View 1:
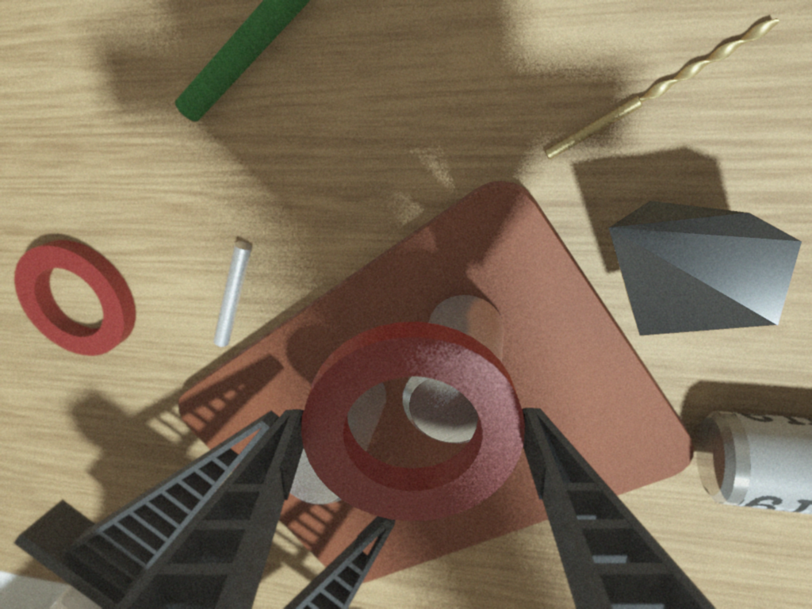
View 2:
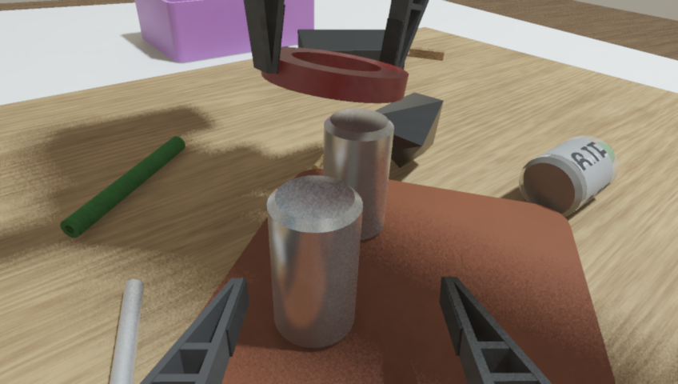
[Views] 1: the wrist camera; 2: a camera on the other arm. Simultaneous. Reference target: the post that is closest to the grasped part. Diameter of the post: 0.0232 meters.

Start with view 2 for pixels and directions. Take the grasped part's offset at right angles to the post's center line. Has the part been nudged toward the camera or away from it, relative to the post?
Away from it
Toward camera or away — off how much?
0.6 mm away from the camera.
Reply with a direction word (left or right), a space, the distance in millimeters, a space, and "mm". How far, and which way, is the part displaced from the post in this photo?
left 8.8 mm
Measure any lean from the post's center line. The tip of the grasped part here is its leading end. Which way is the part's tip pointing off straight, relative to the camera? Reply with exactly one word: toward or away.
toward
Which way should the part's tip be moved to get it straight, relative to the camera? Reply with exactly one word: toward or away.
away
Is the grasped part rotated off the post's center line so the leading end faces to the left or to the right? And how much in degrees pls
7° left
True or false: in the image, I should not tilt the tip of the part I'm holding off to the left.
True
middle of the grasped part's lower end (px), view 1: (412, 416)
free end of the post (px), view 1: (448, 410)
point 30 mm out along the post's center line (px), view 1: (427, 507)
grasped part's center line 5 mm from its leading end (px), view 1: (412, 430)
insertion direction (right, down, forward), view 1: [0.20, -0.42, 0.88]
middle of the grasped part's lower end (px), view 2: (333, 84)
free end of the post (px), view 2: (359, 119)
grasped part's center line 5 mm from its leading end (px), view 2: (335, 68)
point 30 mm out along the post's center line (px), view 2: (365, 24)
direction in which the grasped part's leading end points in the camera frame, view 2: [-0.16, 0.91, 0.39]
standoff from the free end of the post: 11.5 mm
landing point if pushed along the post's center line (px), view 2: (332, 117)
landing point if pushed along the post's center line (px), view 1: (422, 385)
